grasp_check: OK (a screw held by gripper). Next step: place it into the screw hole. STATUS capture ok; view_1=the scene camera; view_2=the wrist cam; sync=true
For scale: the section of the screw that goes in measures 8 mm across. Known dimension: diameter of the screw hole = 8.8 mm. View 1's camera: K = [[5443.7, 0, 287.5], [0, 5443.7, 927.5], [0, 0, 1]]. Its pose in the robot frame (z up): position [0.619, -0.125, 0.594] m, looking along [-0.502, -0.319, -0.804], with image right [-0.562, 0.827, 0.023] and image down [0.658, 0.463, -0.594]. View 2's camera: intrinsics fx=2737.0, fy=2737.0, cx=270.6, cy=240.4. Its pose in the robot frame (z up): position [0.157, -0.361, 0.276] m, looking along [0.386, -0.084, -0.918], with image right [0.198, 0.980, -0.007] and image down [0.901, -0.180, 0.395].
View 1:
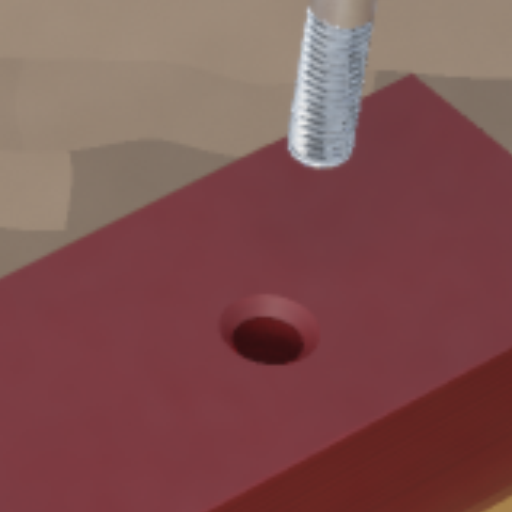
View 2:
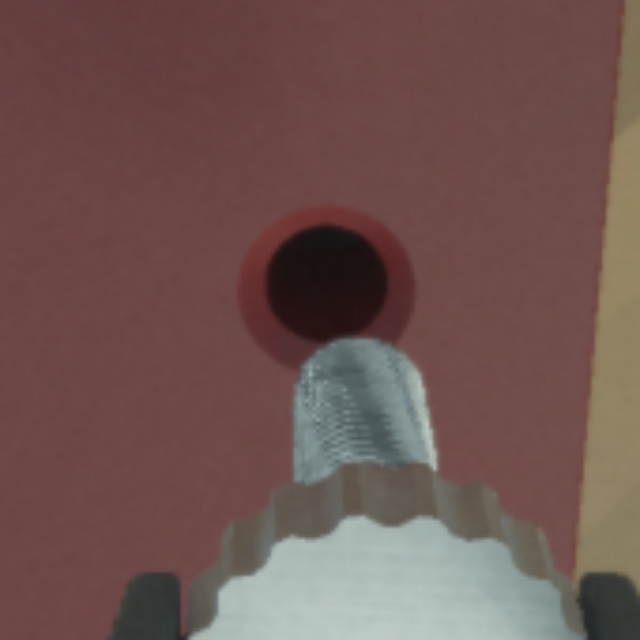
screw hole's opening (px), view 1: (269,329)
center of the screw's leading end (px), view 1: (319,148)
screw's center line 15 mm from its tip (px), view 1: (334,50)
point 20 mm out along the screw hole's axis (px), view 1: (288,206)
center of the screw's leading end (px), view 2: (358,396)
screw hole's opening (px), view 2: (326,291)
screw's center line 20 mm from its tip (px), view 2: (369,520)
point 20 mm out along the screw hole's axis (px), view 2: (332,383)
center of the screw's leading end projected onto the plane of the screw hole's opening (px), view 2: (345,260)
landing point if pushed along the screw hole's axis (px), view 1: (290,327)
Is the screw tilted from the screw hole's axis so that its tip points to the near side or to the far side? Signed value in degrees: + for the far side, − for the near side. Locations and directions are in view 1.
0
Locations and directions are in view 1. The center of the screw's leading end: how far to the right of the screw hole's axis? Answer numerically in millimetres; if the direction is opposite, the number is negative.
2.5
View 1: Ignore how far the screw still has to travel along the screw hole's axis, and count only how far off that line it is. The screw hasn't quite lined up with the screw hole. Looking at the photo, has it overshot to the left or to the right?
It has overshot to the right.
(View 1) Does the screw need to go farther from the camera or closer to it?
Closer to the camera, by 1.0 mm.
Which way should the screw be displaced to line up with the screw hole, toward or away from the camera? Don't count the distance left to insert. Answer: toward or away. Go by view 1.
toward
